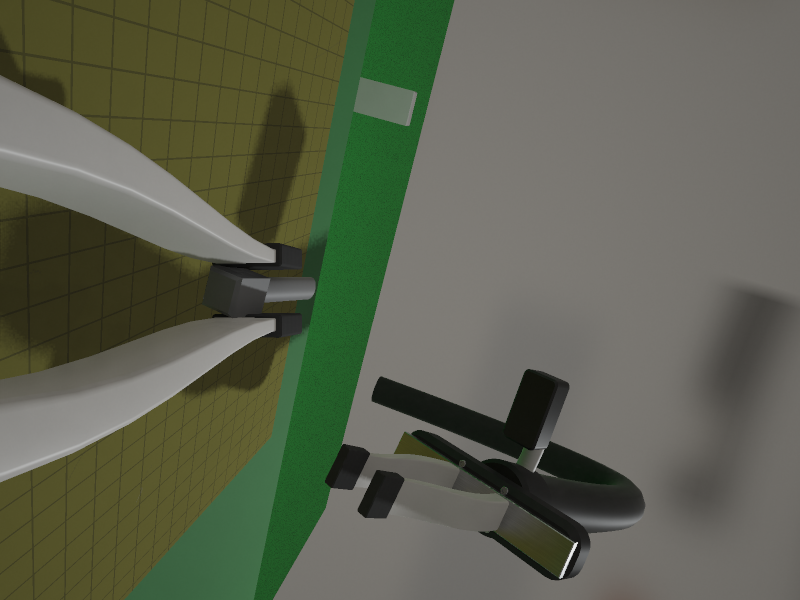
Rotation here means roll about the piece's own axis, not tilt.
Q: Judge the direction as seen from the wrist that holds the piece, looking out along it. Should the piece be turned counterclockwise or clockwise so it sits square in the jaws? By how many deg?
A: 19° counterclockwise

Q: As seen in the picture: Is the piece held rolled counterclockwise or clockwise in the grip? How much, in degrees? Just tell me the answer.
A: 19° clockwise

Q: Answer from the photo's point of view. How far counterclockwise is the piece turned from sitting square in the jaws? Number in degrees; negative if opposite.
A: -19
